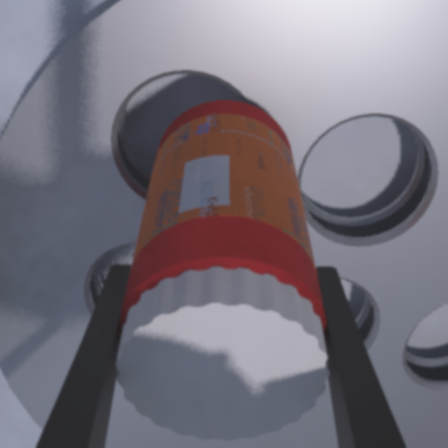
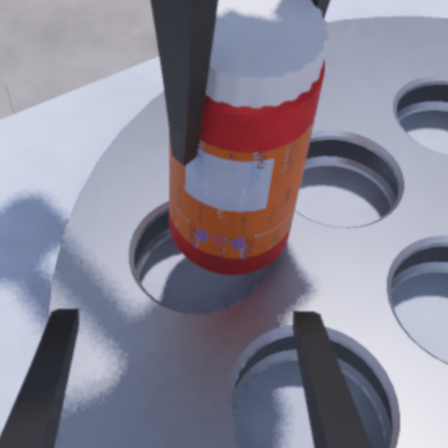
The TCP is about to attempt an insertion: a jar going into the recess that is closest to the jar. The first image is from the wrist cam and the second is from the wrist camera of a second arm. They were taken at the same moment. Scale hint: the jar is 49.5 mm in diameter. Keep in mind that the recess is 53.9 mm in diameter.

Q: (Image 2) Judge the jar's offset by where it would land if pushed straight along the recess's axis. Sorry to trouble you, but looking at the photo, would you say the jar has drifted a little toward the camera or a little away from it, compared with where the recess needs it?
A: away
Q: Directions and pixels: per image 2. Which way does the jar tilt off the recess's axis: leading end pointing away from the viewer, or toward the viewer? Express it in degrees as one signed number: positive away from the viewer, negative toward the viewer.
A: 4
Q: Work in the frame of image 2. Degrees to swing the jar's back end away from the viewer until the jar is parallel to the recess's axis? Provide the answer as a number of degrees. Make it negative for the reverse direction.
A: 4
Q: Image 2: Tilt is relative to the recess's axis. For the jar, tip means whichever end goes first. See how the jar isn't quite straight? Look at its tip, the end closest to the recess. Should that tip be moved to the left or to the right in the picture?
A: Right
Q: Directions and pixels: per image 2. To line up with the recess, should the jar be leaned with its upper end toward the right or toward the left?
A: Its upper end should be leaned toward the left.
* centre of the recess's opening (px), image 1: [186, 144]
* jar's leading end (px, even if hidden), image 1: [224, 160]
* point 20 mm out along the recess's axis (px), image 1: [183, 164]
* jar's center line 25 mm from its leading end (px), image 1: [224, 195]
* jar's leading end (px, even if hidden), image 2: [229, 222]
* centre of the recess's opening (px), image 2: [199, 249]
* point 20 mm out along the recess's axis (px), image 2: [197, 218]
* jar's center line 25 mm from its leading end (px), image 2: [233, 186]
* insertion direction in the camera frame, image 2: [0.04, 0.77, 0.63]
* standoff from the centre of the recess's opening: 7.1 mm
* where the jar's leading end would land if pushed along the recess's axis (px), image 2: [229, 233]
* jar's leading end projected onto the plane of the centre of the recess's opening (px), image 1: [224, 153]
